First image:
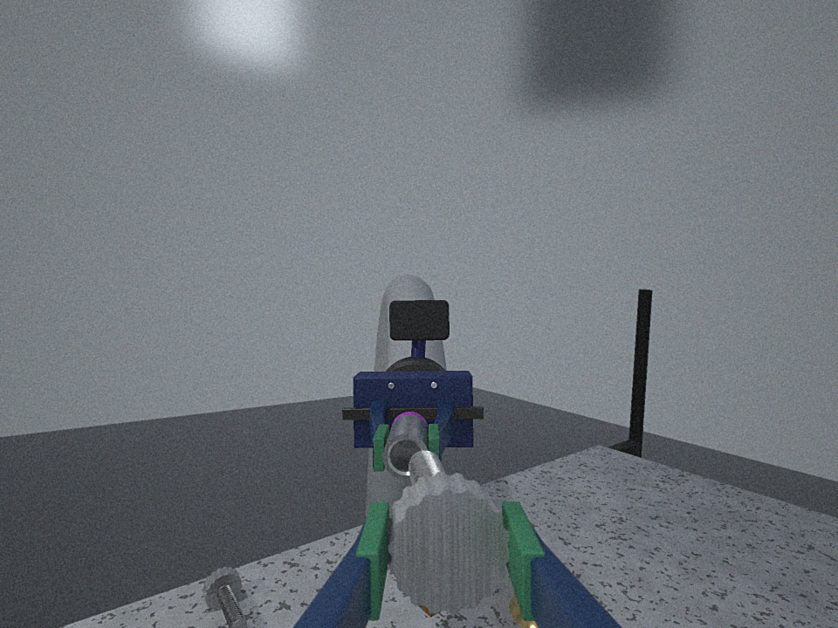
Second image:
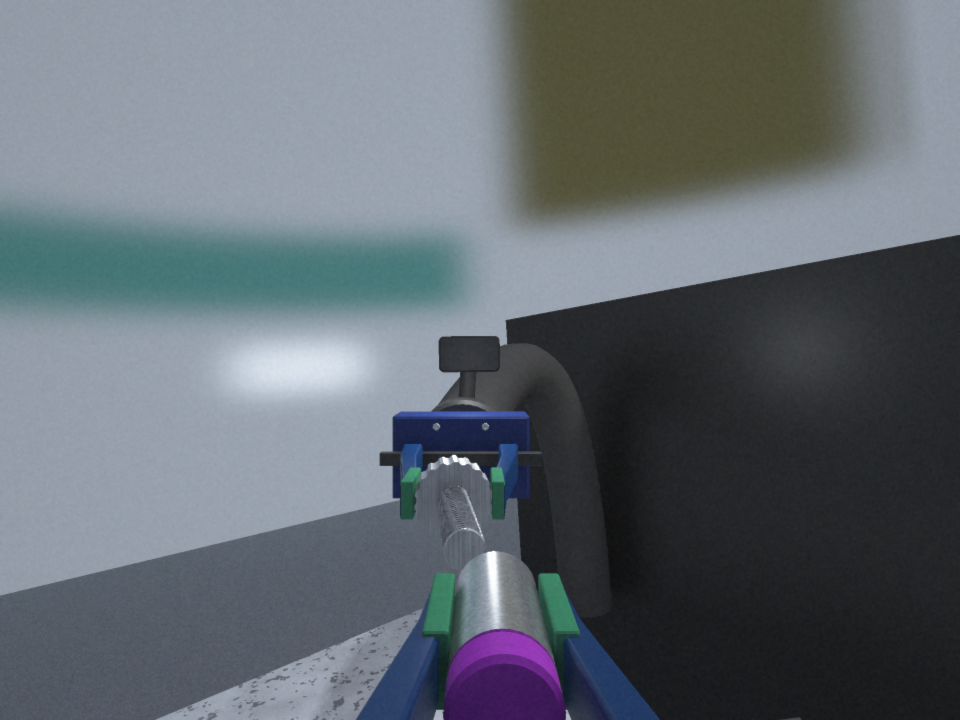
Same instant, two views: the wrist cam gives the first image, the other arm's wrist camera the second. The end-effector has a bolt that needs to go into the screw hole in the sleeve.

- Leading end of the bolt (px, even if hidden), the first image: (424, 465)
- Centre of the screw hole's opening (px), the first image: (405, 456)
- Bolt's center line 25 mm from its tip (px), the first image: (430, 485)
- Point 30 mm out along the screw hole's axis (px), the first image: (402, 477)
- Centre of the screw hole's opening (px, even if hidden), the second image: (495, 591)
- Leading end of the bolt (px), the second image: (465, 550)
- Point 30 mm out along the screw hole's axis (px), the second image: (493, 553)
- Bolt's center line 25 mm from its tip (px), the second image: (459, 526)
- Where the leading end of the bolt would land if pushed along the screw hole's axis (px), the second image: (462, 580)
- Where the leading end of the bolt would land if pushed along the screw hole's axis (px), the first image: (424, 450)
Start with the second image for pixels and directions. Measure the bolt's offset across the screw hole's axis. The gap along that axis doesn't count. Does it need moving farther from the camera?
Yes.
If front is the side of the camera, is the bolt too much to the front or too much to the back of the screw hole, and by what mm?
Too much to the front, 3.5 mm.
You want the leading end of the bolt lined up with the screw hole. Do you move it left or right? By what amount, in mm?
10.3 mm right
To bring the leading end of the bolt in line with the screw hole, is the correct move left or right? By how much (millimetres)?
10.3 mm right
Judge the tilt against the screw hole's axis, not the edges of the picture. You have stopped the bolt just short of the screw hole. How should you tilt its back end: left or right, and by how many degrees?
Right, 7°
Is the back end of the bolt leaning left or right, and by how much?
Left, 7°
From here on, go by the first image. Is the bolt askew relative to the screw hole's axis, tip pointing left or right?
Left
